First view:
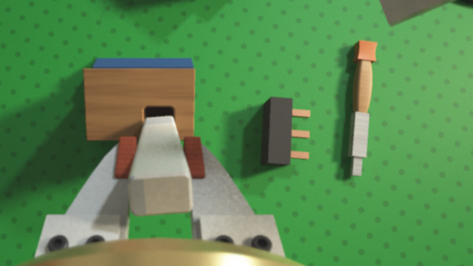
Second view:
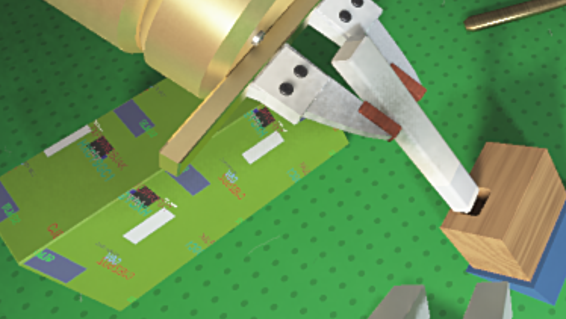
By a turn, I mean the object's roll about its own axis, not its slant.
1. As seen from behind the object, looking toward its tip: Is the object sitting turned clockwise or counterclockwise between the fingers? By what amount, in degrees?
counterclockwise, 4°
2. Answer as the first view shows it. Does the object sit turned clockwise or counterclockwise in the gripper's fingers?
counterclockwise
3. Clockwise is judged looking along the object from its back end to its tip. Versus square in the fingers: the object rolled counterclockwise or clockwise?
counterclockwise
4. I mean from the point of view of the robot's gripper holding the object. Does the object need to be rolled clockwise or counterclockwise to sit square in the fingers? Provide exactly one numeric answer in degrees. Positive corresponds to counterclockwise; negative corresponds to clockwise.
-4
